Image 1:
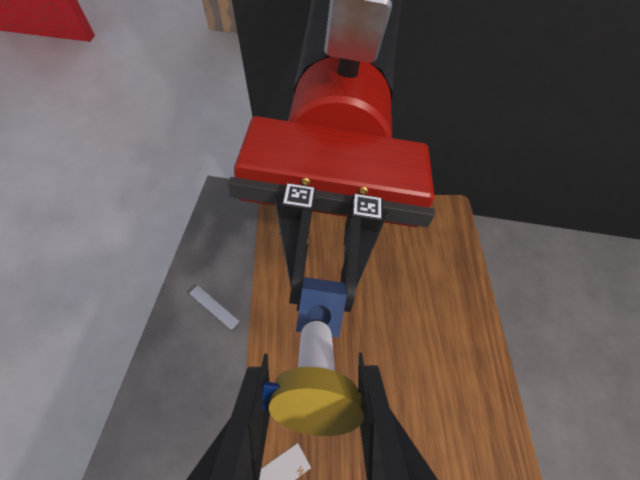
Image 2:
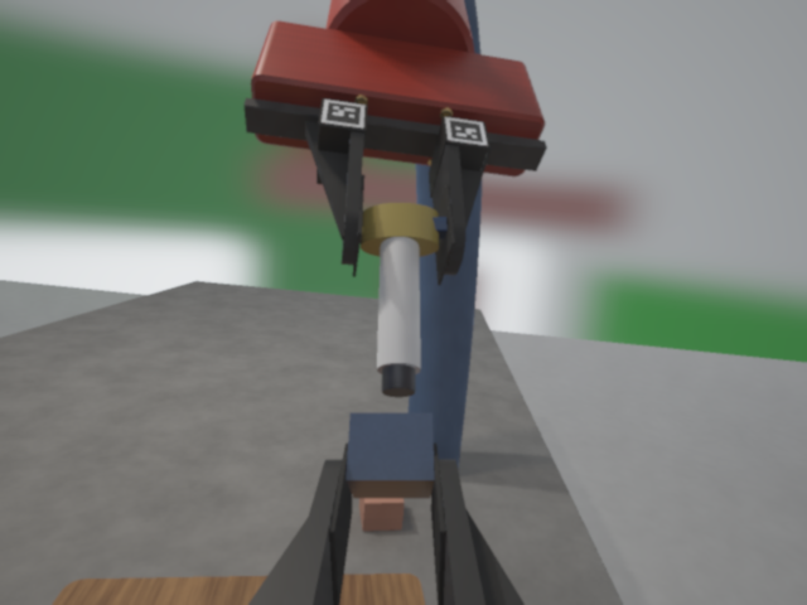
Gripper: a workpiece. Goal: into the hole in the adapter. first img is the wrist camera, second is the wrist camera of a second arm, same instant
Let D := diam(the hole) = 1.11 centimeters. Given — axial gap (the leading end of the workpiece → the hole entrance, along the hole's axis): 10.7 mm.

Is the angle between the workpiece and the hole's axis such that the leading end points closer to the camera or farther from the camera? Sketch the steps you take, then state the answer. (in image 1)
Leading end at (316, 329)
50 mm back along its center line: (316, 390)
If it were straight, that would be at (314, 405)
The difference has a component of 14.5 px closer to the camera
At about 2.89 px/mm, that's 14.5 / 2.89 = 5.0 mm
Its tail end leans asin(5.0 / 50) = 6° that way, so its leading end points farther from the camera
=> farther

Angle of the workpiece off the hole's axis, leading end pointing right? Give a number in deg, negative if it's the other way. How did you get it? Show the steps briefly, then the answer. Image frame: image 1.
Leading end at (316, 329)
50 mm back along its center line: (316, 390)
If it were straight, that would be at (314, 405)
The difference has a component of 1.8 px right
At about 3.3 px/mm, that's 1.8 / 3.3 = 0.5 mm
Its tail end leans asin(0.5 / 50) = 1° that way, so its leading end points left
=> -1
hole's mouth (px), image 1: (319, 316)
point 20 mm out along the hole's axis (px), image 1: (318, 337)
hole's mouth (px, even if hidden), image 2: (394, 428)
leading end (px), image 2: (398, 392)
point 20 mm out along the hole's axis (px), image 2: (395, 360)
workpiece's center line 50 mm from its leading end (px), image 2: (399, 244)
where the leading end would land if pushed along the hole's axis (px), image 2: (398, 430)
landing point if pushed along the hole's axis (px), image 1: (316, 319)
